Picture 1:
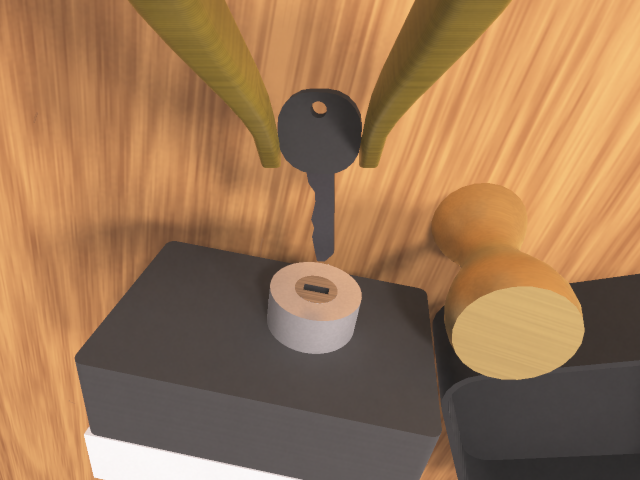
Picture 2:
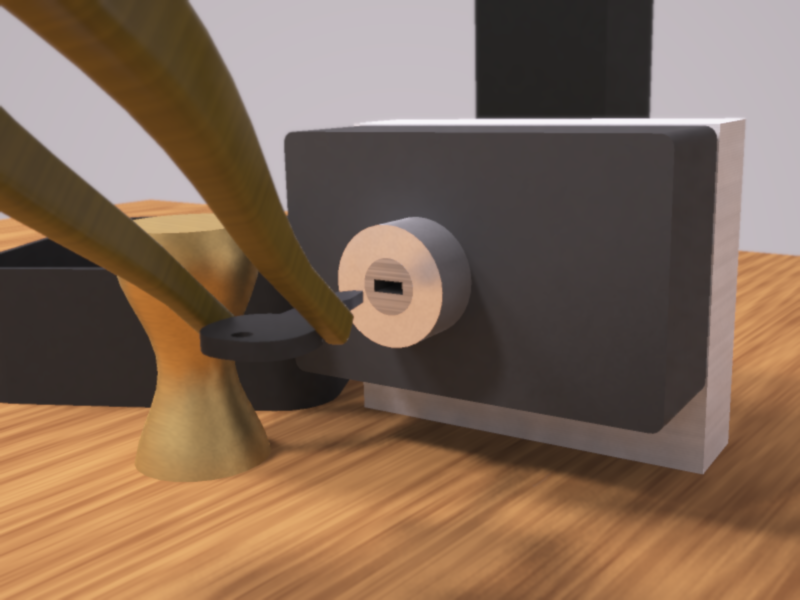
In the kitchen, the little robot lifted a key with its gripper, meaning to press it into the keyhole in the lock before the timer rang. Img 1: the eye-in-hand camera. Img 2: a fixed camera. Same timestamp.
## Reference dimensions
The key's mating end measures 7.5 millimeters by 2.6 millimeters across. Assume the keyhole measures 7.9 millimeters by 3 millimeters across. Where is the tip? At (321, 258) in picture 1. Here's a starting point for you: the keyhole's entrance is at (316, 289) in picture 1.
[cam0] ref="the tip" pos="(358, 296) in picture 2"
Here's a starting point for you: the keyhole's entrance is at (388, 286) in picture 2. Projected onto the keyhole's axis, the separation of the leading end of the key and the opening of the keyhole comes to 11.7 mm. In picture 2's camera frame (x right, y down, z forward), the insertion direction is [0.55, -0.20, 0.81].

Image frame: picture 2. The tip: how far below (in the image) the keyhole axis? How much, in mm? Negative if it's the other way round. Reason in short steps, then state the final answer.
Tip at (358, 296), keyhole at (388, 286)
Gap along the axis ≈ 11.7 mm
Pushed straight in, it lands at (388, 286)
Its miss has a component of 0.8 px up in the image
Scale that way ≈ 4.35 px/mm
Offset = 0.8 / 4.35 = 0.2 mm
So: -0.2

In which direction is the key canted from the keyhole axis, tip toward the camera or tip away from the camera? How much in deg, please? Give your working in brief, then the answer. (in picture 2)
Tip at (358, 296)
30 mm back along its center line: (287, 326)
If it were straight, that would be at (268, 327)
The difference has a component of 16.5 px toward the camera
At about 3.82 px/mm, that's 16.5 / 3.82 = 4.3 mm
Its tail end leans asin(4.3 / 30) = 8° that way, so its tip points away from the camera
So: 8° away
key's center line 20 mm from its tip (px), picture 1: (320, 198)
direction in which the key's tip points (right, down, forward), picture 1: [0.01, 0.84, 0.54]
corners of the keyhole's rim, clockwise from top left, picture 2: (373, 279), (402, 282), (403, 295), (374, 291)
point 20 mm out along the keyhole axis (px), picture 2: (336, 304)
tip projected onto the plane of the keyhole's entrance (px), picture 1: (316, 289)

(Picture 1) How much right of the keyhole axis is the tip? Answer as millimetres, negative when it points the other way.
0.0
